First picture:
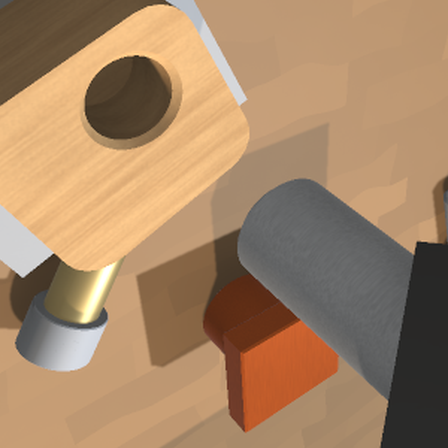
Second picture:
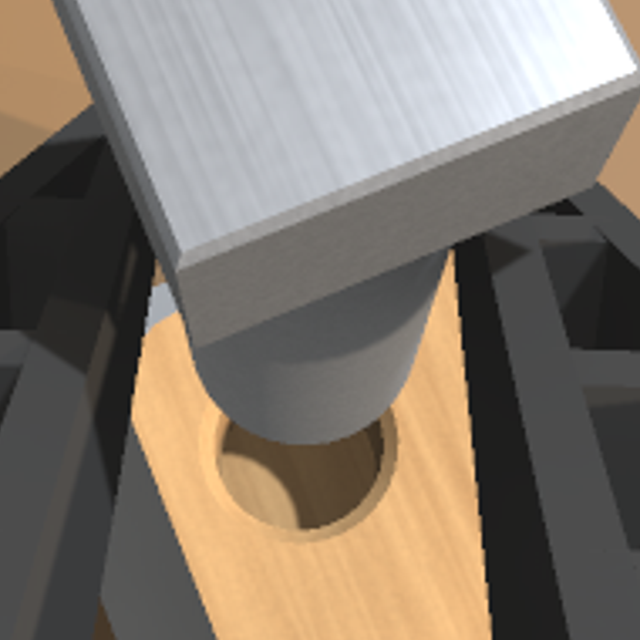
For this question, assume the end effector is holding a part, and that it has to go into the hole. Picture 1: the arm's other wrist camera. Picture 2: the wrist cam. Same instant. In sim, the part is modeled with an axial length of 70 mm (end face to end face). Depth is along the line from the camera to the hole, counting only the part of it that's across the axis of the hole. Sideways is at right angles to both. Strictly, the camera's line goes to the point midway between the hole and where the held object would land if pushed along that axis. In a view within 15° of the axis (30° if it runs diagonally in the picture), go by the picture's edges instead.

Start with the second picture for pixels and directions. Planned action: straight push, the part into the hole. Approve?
Yes. It's lined up and straight, so guide it straight in.
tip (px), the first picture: (277, 221)
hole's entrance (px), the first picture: (133, 101)
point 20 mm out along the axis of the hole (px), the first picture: (184, 144)
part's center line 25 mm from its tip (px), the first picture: (375, 302)
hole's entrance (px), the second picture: (298, 441)
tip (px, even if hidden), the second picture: (303, 336)
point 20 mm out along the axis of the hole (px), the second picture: (300, 407)
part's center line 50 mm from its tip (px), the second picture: (310, 121)
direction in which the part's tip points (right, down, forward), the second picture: [-0.01, 0.33, 0.94]
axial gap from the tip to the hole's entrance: 50.0 mm
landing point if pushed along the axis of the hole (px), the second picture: (298, 440)
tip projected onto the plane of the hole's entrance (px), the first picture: (134, 101)
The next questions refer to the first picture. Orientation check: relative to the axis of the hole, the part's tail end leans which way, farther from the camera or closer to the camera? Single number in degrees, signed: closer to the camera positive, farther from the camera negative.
+0.1
